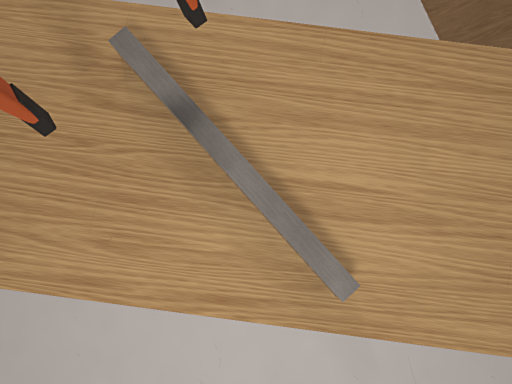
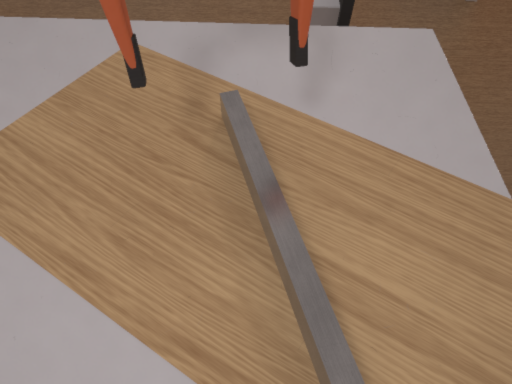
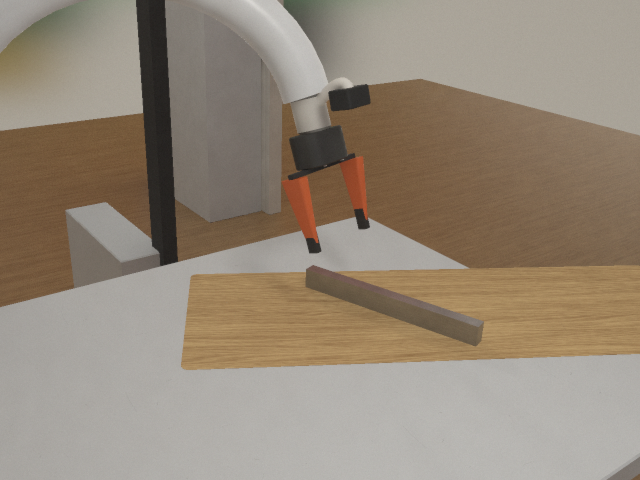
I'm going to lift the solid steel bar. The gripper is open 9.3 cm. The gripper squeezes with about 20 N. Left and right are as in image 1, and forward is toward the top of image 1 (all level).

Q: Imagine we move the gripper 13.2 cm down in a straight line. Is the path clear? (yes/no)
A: no
